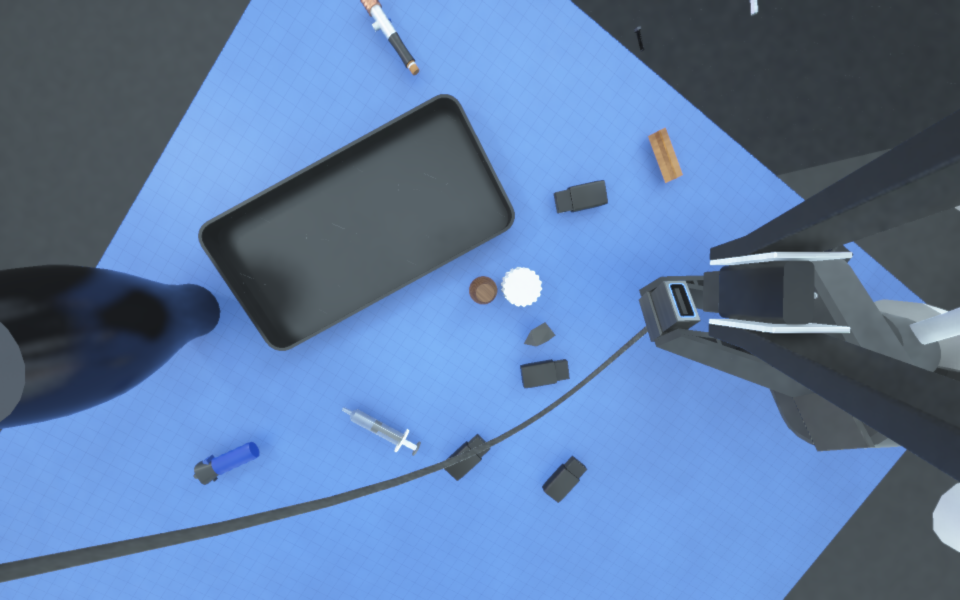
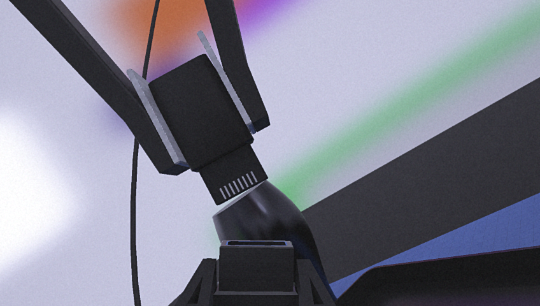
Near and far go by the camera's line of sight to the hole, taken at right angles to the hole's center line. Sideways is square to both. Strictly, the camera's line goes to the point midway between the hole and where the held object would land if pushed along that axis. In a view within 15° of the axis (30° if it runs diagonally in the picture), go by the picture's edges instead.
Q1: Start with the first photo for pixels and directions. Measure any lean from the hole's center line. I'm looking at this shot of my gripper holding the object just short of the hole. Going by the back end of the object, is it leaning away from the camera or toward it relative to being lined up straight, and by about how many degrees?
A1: Toward the camera, 21°

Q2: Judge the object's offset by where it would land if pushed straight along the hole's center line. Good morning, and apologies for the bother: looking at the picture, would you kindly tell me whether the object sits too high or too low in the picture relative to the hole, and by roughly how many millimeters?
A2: Too low, by 4.9 mm

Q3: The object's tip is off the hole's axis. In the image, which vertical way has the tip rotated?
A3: Up

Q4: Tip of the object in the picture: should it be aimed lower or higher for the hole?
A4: lower
